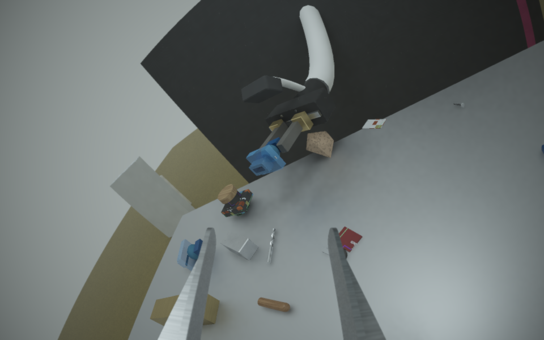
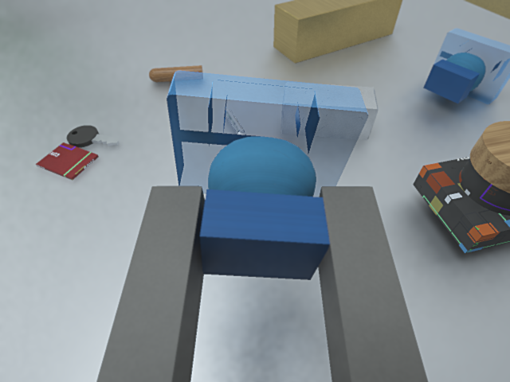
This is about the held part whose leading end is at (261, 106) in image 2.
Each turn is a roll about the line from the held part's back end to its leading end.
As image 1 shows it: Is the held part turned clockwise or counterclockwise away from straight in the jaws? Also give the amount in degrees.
6° counterclockwise

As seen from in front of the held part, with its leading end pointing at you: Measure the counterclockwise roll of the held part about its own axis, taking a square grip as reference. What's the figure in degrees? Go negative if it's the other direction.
6
